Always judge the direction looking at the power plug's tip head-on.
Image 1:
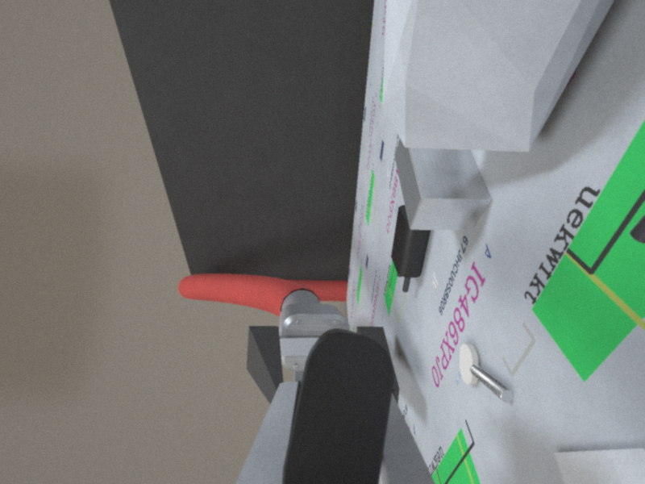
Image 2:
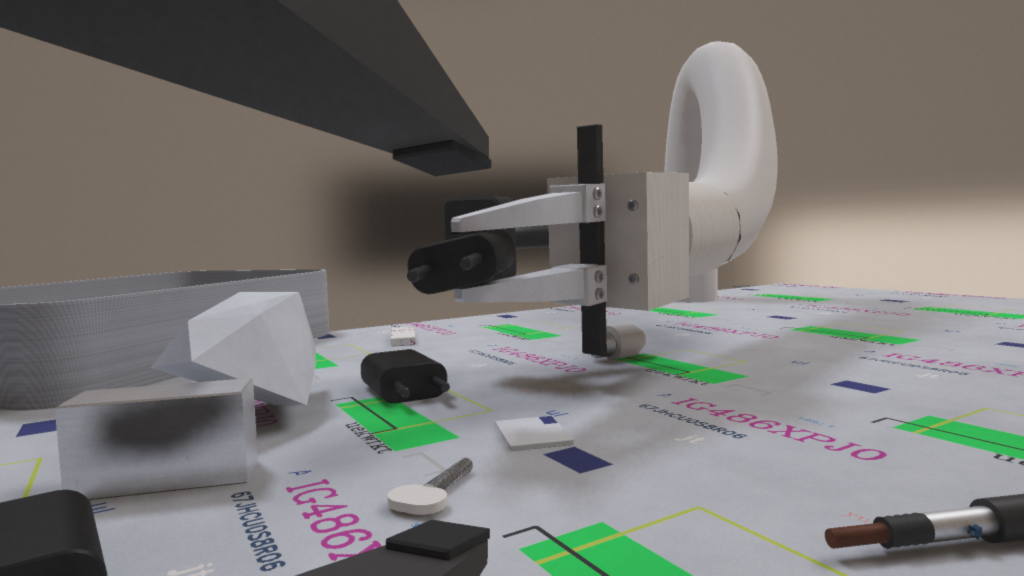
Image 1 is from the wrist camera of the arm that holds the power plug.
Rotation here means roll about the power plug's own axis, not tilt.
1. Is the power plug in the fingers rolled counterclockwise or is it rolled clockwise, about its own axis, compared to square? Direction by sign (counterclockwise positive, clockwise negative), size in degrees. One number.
11.6
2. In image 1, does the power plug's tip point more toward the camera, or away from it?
Away
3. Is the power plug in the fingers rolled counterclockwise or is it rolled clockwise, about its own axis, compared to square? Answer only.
Counterclockwise
